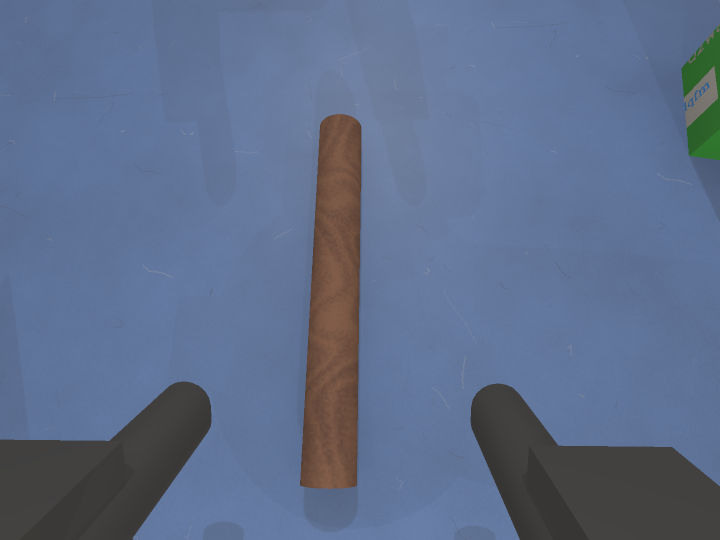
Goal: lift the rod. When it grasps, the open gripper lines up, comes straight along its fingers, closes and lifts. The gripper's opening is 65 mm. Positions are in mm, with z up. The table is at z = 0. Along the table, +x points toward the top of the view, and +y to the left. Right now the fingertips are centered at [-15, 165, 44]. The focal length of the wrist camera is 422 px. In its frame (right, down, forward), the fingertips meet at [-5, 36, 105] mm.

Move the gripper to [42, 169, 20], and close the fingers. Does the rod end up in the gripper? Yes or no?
No

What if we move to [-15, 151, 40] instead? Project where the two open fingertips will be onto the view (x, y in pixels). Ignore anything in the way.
[271, 412] and [524, 414]

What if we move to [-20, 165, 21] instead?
[236, 431] and [455, 434]

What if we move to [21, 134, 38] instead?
[340, 283] and [565, 283]
